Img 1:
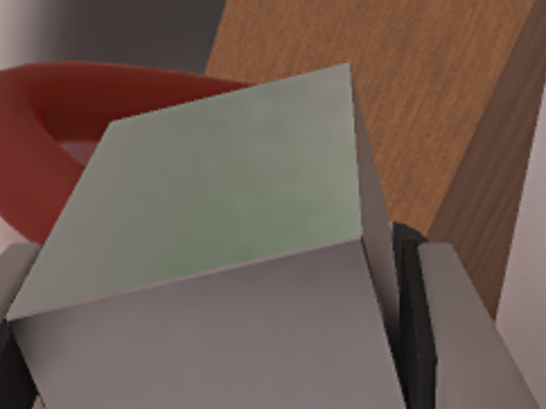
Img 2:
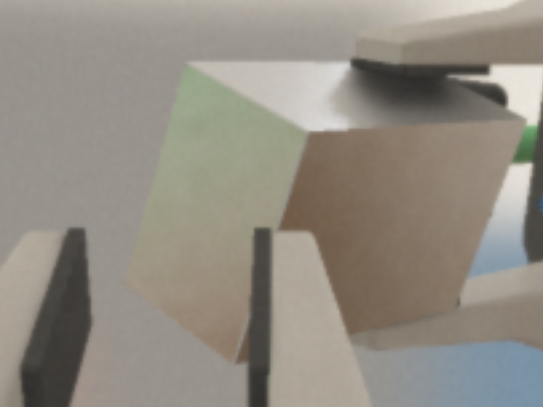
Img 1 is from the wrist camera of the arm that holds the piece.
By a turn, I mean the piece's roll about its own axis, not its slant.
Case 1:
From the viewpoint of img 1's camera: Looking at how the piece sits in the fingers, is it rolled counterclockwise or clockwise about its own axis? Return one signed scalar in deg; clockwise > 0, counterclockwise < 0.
-14

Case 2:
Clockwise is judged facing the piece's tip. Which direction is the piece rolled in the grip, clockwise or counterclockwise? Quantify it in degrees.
14° clockwise

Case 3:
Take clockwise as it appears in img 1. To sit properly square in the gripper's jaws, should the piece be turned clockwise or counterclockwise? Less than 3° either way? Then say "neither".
clockwise

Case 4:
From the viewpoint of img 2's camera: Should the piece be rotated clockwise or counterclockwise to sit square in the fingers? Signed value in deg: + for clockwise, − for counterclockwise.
-14
